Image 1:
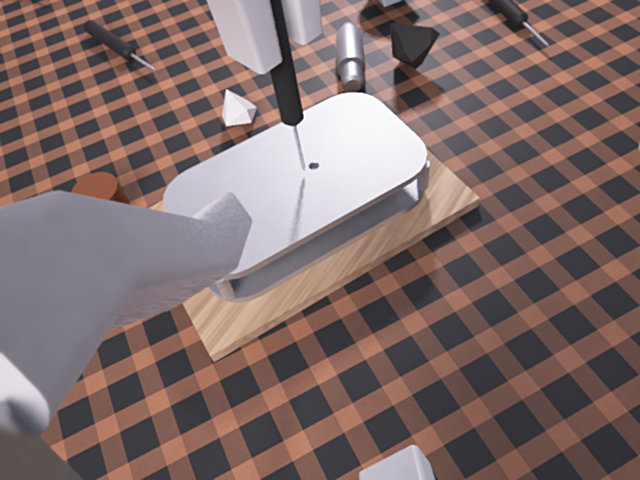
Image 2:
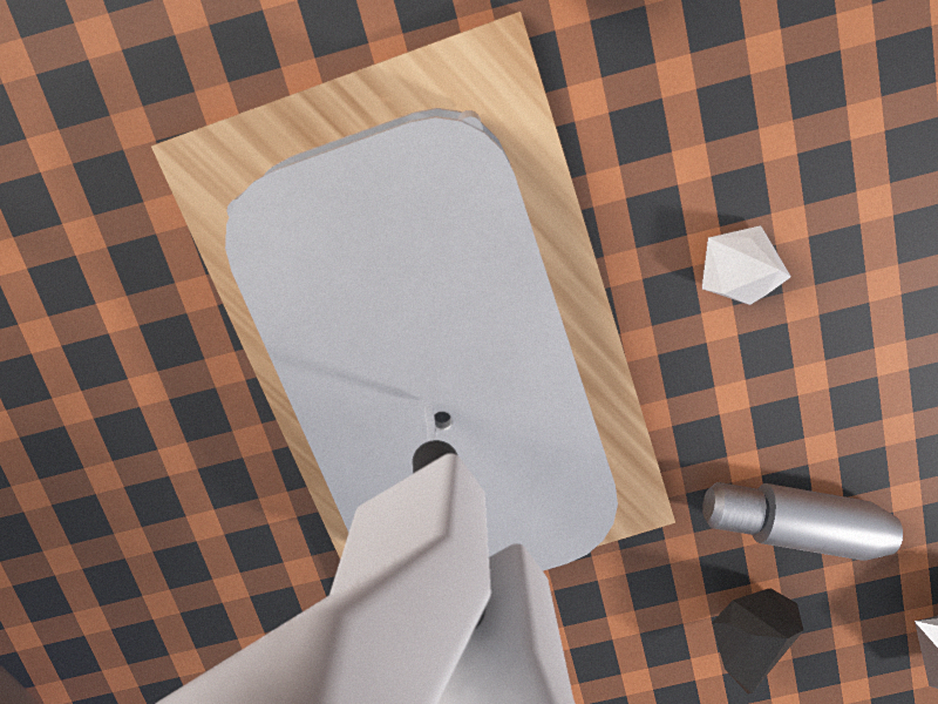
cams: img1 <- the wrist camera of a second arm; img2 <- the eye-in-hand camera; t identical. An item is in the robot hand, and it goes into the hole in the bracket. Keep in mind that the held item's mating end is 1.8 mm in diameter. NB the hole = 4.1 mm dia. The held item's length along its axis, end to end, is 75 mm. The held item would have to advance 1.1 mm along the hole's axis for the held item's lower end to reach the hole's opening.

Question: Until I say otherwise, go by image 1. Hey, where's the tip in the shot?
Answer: (304, 171)

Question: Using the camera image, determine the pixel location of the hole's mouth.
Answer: (313, 165)

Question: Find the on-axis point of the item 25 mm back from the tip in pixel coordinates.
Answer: (293, 122)

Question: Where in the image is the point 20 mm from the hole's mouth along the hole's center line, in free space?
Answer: (307, 130)

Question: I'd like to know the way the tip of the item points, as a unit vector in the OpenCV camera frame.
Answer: [0.14, 0.63, 0.76]

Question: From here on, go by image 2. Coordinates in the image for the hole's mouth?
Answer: (442, 420)

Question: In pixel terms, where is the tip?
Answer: (428, 403)

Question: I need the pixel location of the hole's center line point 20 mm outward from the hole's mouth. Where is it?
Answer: (440, 463)

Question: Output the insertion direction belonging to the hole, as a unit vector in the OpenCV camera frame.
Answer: [-0.02, -0.34, 0.94]

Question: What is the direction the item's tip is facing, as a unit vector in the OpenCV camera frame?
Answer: [-0.09, -0.34, 0.94]

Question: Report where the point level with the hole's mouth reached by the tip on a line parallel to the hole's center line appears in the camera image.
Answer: (428, 401)

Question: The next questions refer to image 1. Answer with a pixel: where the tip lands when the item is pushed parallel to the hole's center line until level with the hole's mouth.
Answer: (304, 173)

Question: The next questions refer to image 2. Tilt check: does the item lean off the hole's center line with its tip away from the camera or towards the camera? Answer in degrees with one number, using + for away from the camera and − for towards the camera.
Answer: 0.5

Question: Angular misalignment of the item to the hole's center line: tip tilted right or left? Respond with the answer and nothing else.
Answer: Left

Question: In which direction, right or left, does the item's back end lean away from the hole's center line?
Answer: Right

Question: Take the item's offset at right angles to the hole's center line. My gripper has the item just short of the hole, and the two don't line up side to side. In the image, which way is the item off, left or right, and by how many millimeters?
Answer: Left, 3.2 mm

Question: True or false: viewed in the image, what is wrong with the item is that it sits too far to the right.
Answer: False

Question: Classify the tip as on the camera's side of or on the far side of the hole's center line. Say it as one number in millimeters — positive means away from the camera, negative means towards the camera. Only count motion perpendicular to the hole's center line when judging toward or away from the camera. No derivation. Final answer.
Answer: -4.3

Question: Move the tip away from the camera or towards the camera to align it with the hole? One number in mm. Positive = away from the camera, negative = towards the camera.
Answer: 4.3
